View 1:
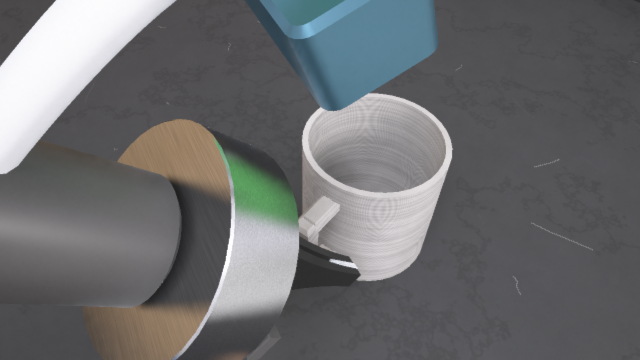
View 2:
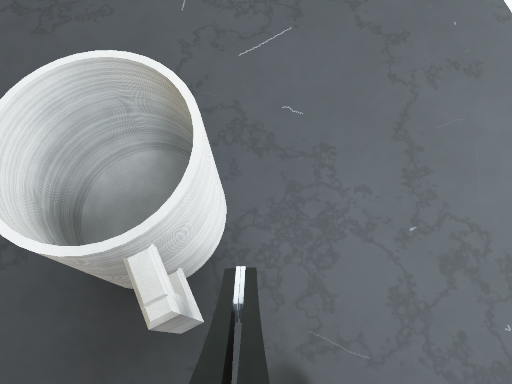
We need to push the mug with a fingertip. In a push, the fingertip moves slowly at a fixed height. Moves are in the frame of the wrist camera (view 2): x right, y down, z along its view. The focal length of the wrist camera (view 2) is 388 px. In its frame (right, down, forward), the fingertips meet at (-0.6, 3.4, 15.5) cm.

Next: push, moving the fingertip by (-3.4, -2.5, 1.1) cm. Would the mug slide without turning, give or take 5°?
Yes

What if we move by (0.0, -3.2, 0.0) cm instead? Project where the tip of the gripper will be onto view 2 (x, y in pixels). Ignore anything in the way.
(241, 196)
